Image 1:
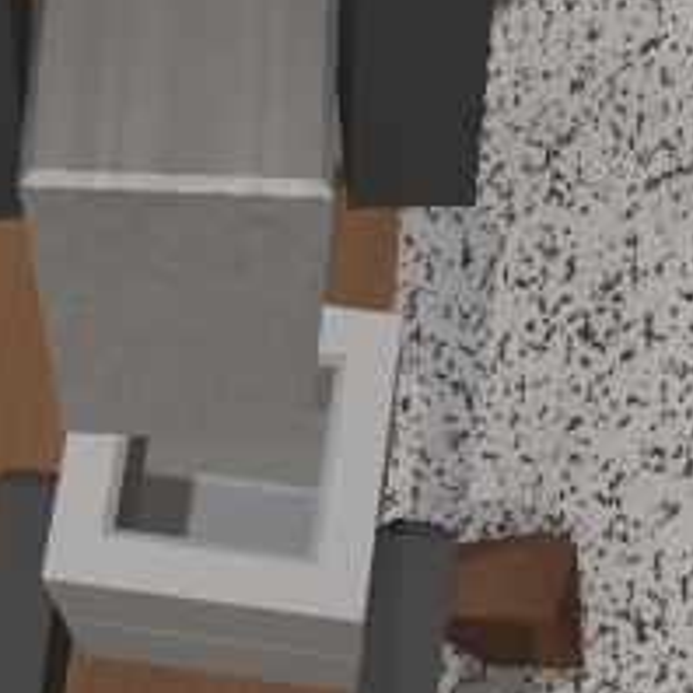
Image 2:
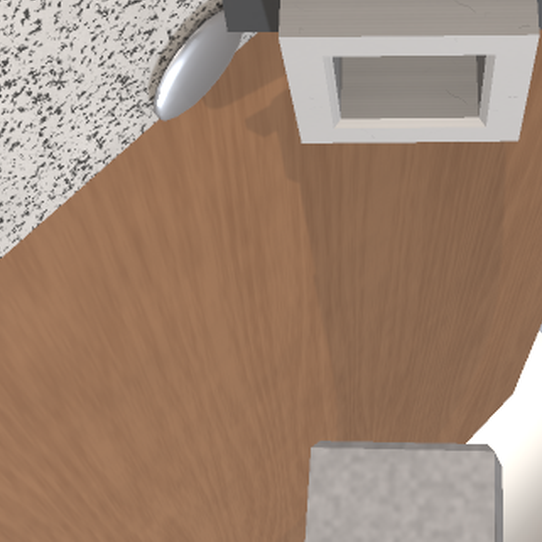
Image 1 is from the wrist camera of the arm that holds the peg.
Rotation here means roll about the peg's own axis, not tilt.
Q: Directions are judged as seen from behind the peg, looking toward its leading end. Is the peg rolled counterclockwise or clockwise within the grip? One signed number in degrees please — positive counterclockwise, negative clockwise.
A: -4

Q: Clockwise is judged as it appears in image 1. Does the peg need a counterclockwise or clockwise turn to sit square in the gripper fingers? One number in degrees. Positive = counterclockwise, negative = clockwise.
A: 4

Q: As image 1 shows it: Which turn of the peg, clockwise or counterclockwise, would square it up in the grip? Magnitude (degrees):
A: 4° counterclockwise

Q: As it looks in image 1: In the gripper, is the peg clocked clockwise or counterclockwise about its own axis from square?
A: Clockwise
